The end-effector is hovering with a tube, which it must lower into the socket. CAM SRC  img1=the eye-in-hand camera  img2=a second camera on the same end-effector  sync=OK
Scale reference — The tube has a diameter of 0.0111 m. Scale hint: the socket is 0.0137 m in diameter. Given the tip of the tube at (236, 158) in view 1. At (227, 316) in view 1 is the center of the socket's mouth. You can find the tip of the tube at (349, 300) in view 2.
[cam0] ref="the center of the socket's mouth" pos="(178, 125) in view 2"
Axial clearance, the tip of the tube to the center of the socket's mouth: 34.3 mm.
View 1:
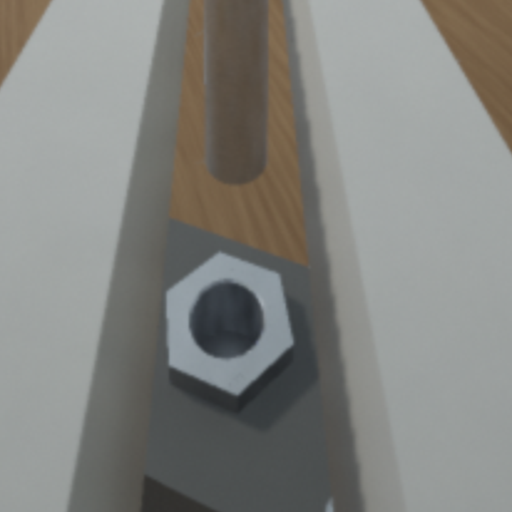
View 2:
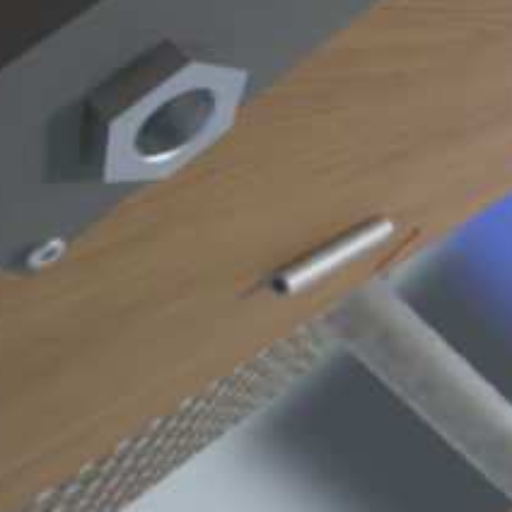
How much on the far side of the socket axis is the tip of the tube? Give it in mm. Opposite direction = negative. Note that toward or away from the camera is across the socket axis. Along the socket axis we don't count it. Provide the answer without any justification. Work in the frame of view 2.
+1.2

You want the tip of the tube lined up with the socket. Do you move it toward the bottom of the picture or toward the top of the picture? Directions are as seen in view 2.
up

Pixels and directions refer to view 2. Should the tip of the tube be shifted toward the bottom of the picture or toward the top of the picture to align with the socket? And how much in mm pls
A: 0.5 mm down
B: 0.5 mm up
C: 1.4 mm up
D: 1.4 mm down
C

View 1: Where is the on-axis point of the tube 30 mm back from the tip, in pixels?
(236, 8)

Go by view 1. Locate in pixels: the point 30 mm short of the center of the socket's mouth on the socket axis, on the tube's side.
(226, 182)

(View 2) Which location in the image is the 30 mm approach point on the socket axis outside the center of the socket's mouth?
(334, 273)

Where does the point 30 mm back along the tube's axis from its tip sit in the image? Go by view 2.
(489, 431)

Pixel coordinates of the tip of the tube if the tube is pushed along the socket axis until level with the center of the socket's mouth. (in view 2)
(173, 134)

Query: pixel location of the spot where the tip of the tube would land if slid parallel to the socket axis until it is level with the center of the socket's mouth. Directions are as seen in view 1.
(236, 312)
